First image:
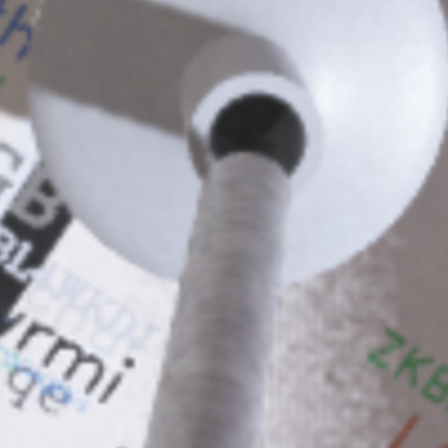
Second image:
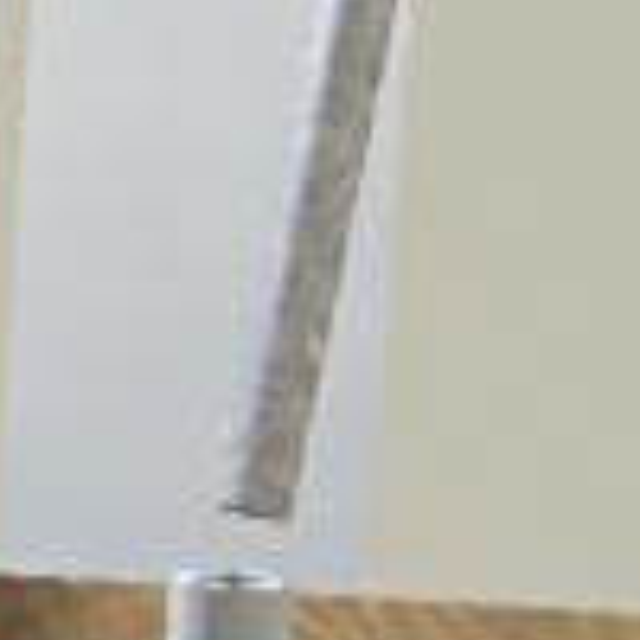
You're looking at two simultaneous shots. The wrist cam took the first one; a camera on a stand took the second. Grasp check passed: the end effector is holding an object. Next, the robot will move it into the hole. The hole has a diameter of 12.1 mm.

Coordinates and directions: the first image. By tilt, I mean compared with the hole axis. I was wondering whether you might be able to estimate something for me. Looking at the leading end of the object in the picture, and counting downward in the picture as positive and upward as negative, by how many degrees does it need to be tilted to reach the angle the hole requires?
+11°
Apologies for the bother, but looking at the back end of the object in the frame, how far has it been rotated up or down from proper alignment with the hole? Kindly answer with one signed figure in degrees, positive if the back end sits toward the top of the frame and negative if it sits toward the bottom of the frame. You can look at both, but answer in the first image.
-11°
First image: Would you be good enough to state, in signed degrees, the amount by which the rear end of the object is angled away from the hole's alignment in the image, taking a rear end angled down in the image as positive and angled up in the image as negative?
+11°
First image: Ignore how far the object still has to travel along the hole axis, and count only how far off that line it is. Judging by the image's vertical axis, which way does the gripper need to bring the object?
Up
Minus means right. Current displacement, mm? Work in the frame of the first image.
1.8 mm
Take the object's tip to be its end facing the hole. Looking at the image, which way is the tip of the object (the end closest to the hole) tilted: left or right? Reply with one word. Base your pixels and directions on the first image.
right
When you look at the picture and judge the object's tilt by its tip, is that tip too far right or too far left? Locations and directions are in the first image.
The tip is too far right.
